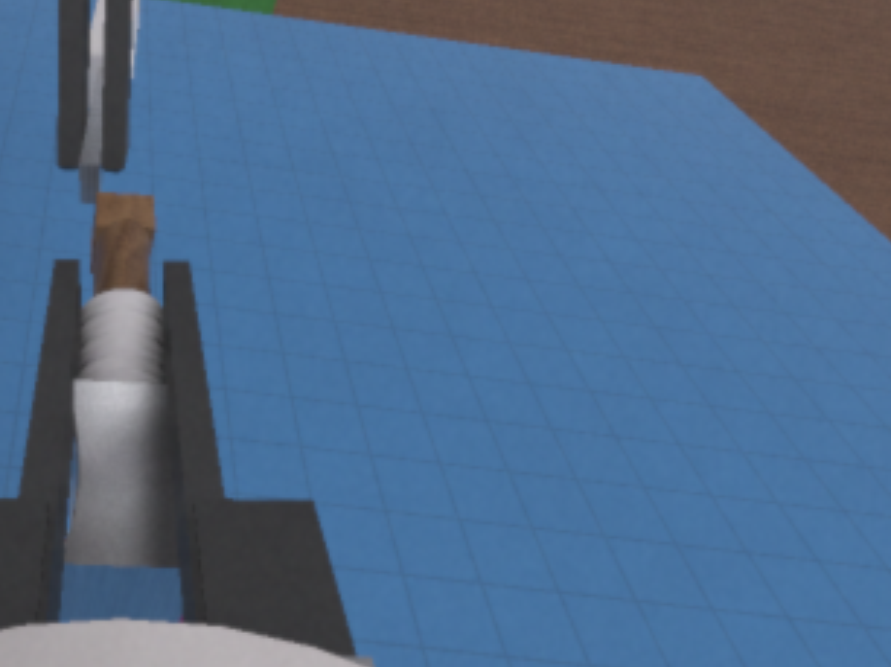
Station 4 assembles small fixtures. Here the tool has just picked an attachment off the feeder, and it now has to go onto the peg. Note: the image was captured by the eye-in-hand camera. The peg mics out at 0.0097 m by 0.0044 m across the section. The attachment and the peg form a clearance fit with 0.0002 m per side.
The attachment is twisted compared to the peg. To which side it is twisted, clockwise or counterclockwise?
Clockwise
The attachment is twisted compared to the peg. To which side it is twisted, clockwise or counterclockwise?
Clockwise
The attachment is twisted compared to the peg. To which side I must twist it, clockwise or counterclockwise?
Counterclockwise
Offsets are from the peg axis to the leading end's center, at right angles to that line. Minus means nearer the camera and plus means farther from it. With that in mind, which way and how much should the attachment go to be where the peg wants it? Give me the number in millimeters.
-4.9 mm
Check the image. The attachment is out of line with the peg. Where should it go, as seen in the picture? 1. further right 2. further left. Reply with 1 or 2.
2
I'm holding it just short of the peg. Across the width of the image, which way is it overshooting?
To the right.
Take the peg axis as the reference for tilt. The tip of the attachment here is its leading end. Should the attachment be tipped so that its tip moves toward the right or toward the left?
Its tip should move toward the right.
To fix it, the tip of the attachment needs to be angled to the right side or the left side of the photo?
It needs to be angled to the right side.
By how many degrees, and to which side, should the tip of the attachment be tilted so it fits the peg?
6° to the right
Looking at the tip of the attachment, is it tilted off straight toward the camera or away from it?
Toward
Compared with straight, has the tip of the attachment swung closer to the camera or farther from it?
closer
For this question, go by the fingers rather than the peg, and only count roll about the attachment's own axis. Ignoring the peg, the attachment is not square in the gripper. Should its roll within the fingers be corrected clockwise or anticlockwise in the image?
Anticlockwise
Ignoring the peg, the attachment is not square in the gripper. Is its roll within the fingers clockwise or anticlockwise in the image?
Clockwise
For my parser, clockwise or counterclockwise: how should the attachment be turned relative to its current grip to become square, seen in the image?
counterclockwise
